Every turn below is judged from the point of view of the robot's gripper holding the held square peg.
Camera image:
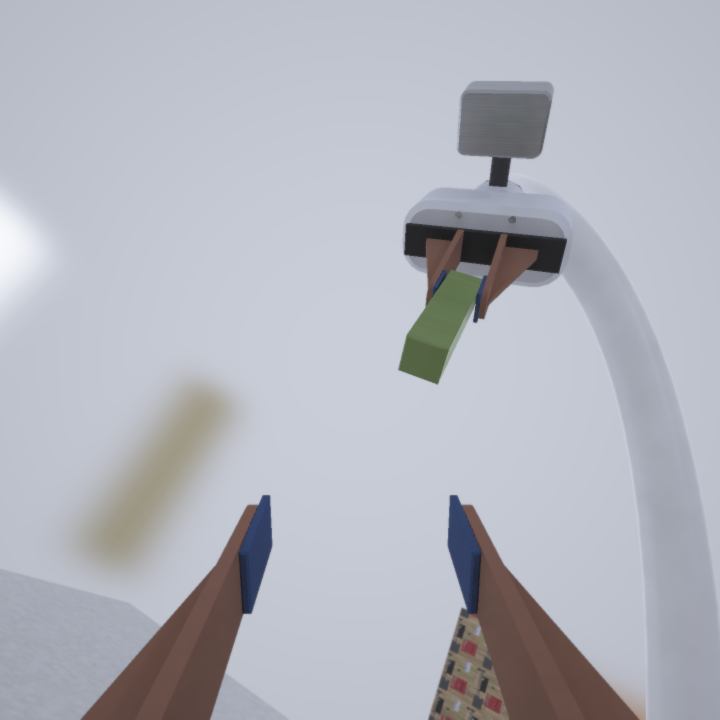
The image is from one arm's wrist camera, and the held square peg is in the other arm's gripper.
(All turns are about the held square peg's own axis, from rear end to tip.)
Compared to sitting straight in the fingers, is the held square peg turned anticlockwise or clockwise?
Anticlockwise
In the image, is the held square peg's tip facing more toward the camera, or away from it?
Toward
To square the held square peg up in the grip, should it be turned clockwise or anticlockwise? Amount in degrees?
9° clockwise
